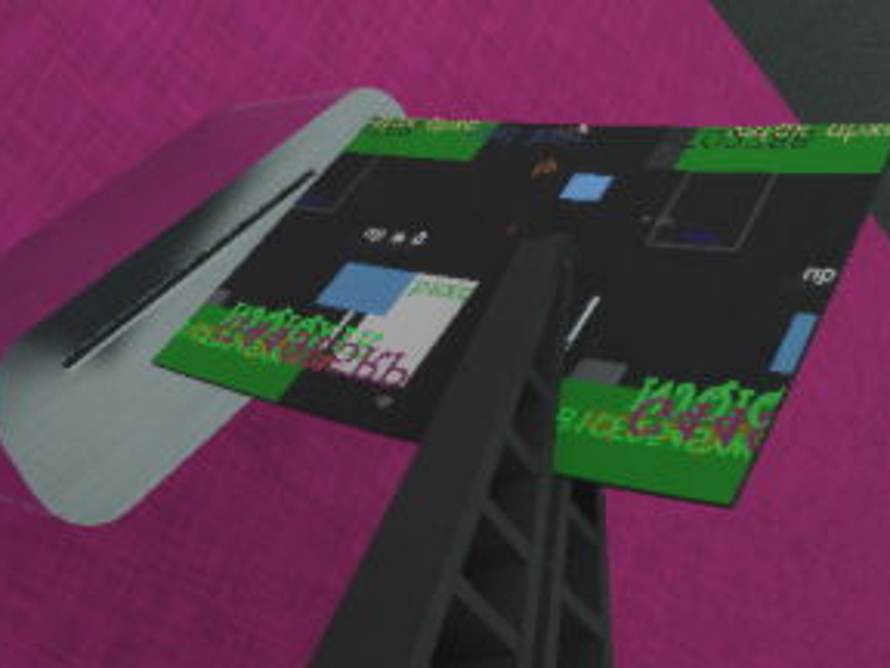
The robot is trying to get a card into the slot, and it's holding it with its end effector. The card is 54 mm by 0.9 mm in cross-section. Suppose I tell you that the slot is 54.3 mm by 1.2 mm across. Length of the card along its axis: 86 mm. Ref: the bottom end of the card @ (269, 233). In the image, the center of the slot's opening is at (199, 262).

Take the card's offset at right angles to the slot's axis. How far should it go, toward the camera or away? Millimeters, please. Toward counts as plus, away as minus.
+7.4 mm
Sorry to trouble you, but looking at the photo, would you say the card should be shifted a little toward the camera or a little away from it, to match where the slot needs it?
toward
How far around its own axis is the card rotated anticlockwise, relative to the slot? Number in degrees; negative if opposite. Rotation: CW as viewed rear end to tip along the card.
10
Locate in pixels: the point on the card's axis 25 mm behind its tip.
(394, 253)
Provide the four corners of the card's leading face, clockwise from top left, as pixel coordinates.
(367, 121), (370, 126), (160, 358), (156, 353)
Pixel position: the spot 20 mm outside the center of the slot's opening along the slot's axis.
(290, 263)
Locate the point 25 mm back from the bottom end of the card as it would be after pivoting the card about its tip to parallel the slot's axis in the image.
(393, 228)
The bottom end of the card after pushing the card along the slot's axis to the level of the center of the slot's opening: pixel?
(238, 233)
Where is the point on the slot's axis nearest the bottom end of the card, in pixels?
(230, 263)
